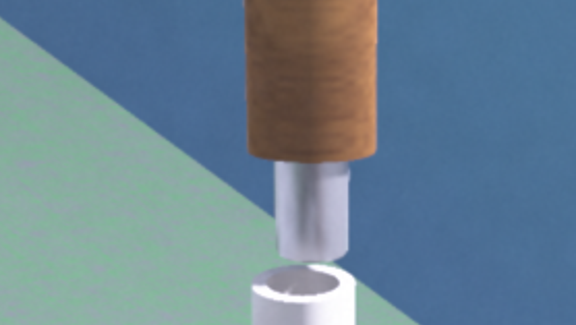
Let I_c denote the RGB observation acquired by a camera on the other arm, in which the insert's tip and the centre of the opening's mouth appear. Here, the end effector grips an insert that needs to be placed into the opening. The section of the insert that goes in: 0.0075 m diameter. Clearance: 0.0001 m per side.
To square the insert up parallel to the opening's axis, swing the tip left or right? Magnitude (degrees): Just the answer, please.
0 degrees
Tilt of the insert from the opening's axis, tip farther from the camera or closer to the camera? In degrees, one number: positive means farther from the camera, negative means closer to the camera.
0
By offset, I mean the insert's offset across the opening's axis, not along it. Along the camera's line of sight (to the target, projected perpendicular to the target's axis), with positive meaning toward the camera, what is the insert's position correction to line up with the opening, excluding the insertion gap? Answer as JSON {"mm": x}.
{"mm": 2.5}
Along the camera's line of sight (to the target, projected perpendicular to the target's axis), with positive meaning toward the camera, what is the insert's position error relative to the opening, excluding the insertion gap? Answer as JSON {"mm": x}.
{"mm": -2.5}
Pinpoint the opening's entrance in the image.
[303, 282]
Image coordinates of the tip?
[311, 250]
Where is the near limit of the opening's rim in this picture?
[303, 296]
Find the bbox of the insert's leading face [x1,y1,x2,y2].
[275, 238, 348, 263]
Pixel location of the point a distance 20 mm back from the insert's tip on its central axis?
[310, 58]
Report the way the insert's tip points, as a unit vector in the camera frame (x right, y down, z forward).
[0.00, 0.90, 0.43]
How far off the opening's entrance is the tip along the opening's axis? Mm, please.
2.6 mm
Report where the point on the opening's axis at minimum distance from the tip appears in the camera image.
[302, 259]
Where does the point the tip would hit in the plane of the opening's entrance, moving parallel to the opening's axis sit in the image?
[312, 273]
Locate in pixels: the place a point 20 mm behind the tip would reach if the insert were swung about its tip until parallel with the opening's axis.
[310, 58]
